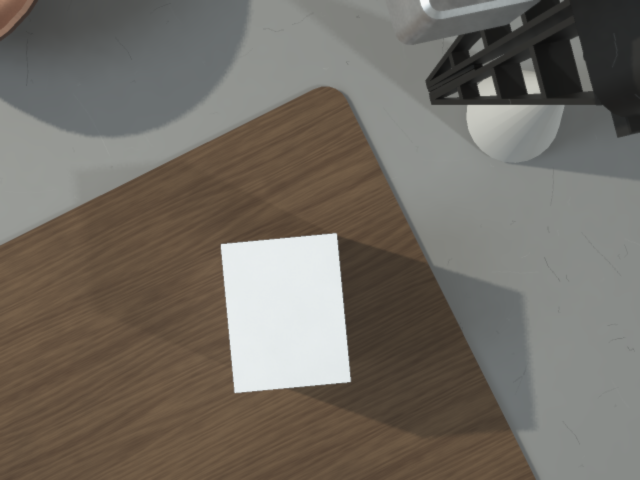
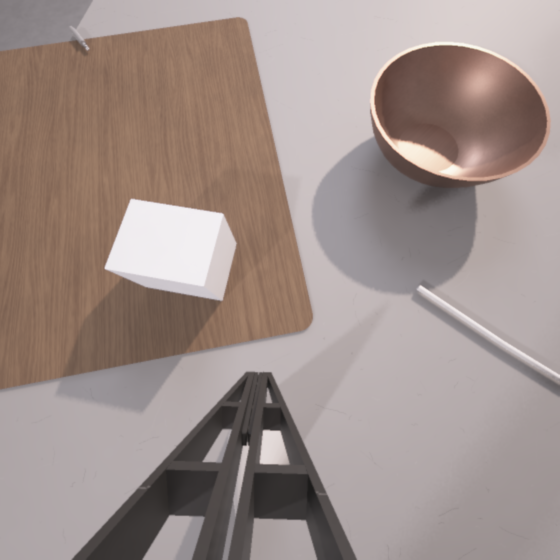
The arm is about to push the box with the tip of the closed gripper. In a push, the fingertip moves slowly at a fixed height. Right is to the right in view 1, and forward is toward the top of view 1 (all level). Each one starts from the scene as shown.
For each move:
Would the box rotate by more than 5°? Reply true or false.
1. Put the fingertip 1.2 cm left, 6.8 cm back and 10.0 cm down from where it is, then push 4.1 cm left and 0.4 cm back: true
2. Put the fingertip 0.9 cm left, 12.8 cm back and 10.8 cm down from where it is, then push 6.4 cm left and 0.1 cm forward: true
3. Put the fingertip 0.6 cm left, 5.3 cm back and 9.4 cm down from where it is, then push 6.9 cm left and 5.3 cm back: true
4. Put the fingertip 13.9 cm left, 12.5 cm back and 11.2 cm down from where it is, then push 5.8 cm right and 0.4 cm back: true
